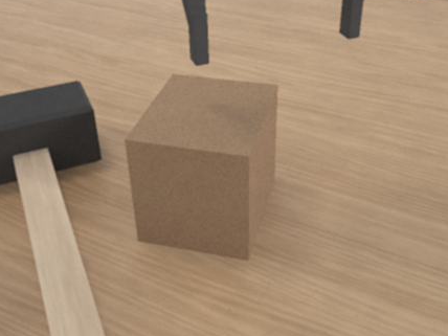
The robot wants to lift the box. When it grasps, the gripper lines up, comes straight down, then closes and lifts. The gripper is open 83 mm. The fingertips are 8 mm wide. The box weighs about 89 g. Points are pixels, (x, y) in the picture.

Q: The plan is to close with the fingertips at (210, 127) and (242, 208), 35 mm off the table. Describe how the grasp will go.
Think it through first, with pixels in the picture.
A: Way in: a finger hits the box at (201, 79).
Answer: A finger hits the box on the way in.
